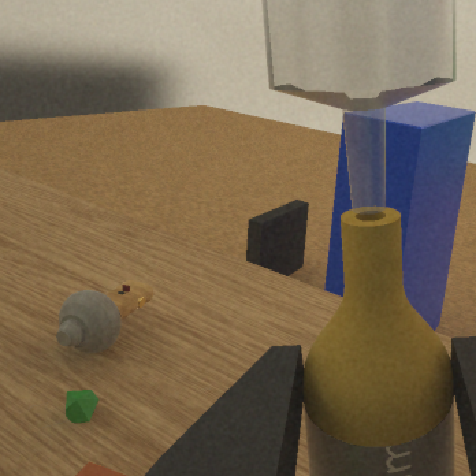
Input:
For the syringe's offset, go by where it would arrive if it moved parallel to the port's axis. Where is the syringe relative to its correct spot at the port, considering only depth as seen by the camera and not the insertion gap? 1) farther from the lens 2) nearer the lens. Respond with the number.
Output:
2
